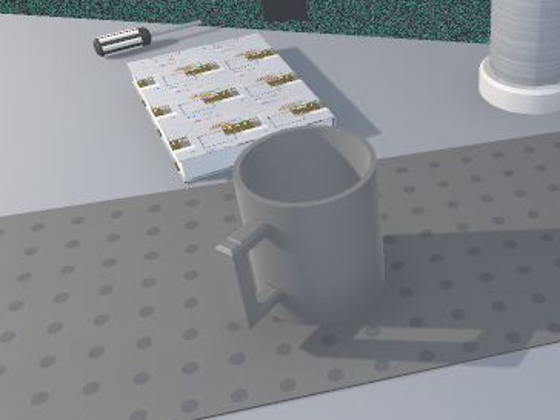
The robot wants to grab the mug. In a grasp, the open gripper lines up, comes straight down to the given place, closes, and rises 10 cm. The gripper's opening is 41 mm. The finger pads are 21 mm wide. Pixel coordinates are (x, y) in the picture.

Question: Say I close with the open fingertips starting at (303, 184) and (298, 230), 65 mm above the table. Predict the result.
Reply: A finger hits the mug on the way in.
